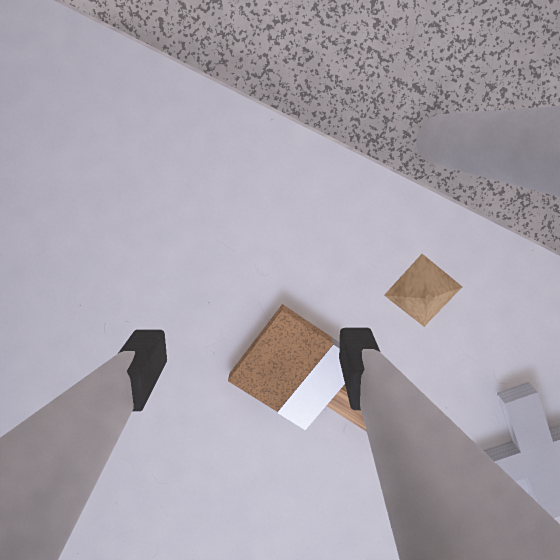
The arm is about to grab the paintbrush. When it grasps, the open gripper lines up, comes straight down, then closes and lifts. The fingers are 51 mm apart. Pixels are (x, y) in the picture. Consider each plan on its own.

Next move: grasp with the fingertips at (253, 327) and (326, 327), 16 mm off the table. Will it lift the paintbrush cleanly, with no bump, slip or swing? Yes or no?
No

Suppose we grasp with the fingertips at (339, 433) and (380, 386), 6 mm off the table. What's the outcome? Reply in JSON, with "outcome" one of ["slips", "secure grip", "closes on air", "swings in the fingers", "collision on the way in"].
{"outcome": "secure grip"}

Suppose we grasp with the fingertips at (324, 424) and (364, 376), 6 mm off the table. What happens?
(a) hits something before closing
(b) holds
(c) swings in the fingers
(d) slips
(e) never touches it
b

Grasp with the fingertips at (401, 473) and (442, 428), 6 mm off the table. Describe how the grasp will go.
It's held firmly, and lifts cleanly.

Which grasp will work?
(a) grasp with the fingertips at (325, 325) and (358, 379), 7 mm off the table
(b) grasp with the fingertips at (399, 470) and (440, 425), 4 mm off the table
(b)
